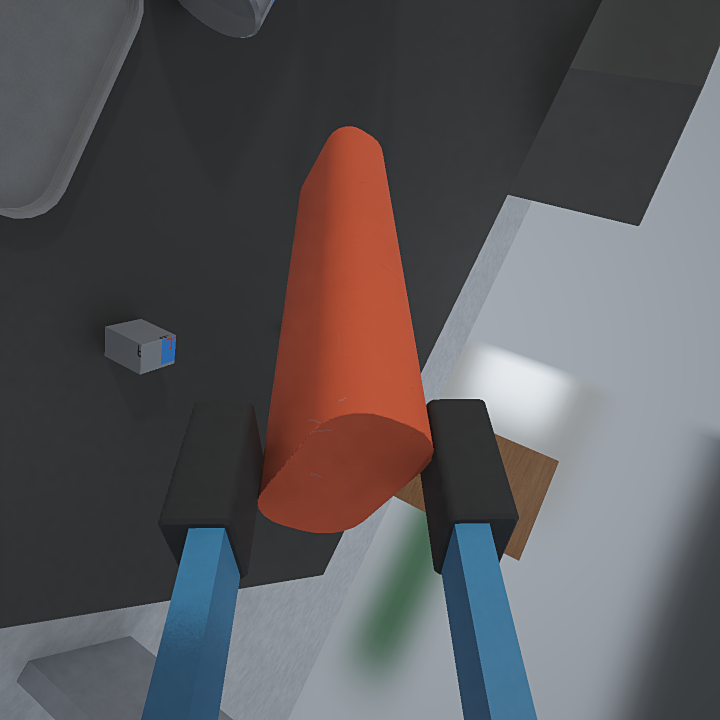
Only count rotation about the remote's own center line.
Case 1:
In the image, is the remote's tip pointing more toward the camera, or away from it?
Away
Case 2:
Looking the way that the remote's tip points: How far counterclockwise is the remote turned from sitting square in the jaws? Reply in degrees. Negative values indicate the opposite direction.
-30
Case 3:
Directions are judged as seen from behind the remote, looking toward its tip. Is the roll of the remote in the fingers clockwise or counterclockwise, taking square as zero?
Clockwise
